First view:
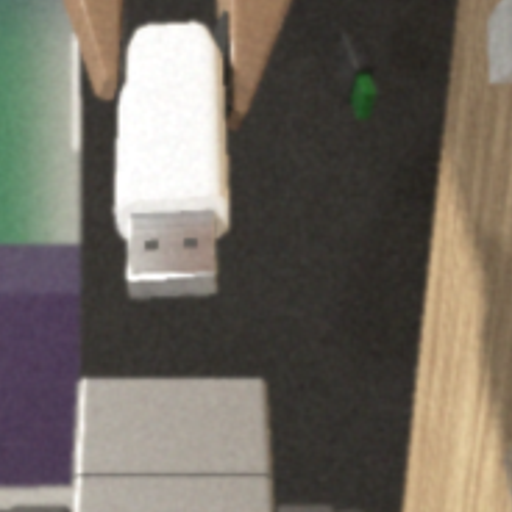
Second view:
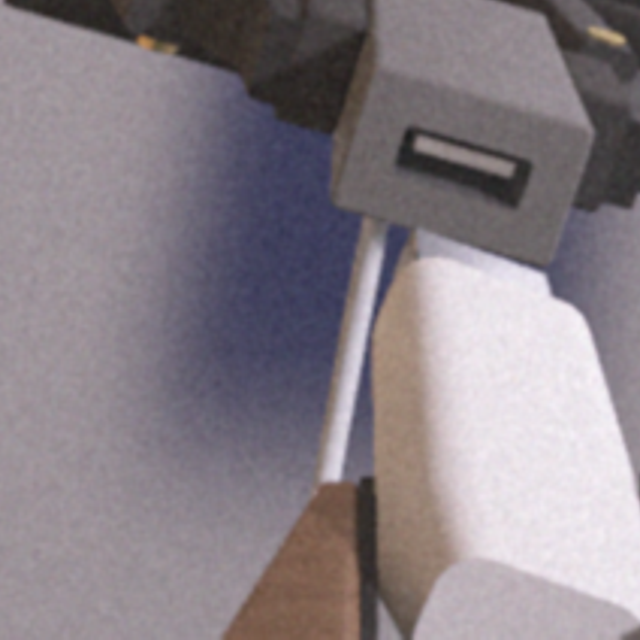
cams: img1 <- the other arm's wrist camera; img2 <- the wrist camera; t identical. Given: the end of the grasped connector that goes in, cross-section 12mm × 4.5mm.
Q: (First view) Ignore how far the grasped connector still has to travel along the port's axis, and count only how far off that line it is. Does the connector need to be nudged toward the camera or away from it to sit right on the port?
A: Toward it

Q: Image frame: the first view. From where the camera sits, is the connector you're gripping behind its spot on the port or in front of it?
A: Behind
